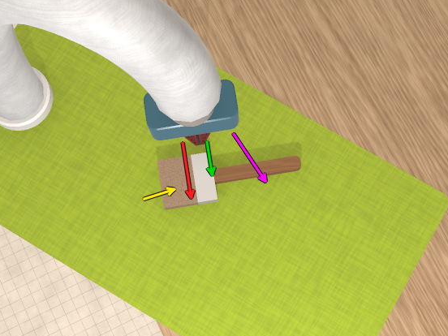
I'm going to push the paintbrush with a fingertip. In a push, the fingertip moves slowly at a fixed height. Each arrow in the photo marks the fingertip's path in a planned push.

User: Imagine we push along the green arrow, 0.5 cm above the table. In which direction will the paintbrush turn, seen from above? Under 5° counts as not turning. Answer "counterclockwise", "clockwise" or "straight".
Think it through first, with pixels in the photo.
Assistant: The push goes from [206, 141] to [212, 174].
In the photo, it goes mostly down.
The center of mass is at [211, 176].
The push's line passes through the center of mass.
Pushing down, through the center of mass, slides it with almost no turn.
Answer: straight
